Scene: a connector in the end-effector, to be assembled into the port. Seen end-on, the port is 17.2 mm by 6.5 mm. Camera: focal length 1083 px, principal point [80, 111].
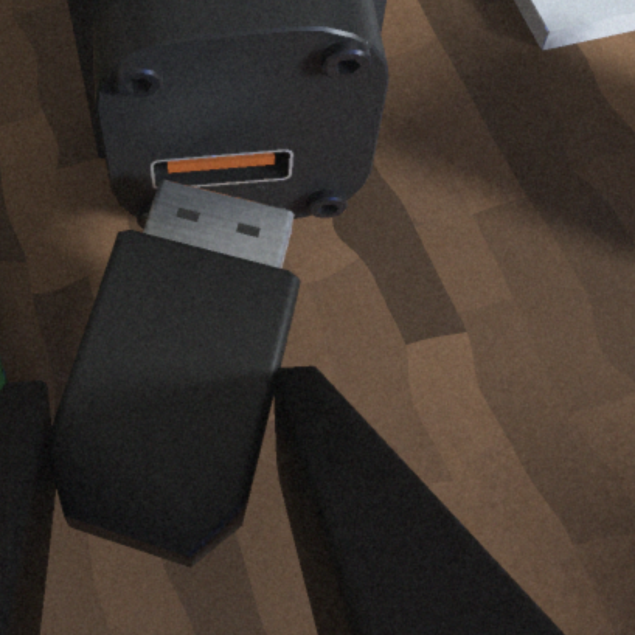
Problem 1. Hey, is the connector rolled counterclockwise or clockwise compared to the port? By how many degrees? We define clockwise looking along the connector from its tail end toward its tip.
clockwise, 2°
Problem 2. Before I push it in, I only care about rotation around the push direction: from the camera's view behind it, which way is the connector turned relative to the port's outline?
Clockwise
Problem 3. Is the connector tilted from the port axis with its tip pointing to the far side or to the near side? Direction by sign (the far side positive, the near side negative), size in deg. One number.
-2
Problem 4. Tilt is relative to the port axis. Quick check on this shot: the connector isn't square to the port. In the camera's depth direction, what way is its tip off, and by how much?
Toward the camera, 2°
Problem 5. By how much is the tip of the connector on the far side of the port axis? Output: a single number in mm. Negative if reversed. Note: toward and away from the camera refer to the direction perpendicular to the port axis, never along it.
0
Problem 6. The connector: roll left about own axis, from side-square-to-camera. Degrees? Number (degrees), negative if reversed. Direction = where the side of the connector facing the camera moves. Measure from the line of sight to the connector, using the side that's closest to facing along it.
6
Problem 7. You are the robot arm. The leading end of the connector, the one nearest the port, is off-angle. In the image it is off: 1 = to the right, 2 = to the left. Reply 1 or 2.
1
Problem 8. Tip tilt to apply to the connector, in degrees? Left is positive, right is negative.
+20°
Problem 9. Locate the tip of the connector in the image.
[225, 205]
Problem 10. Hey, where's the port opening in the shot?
[221, 170]
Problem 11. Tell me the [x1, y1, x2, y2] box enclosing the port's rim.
[152, 150, 290, 188]
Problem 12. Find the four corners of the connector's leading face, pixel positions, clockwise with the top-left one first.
[159, 177], [295, 210], [291, 232], [161, 200]
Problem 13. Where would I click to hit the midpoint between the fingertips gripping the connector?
[162, 425]
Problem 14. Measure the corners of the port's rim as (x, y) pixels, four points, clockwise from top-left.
[152, 162], [290, 150], [288, 177], [156, 188]
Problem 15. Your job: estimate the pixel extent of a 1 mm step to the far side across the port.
4.1
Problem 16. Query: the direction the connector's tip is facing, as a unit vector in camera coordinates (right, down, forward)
[0.31, -0.82, 0.47]
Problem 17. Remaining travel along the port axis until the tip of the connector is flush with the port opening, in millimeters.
5 mm
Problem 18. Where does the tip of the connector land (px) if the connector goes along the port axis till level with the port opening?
[221, 170]
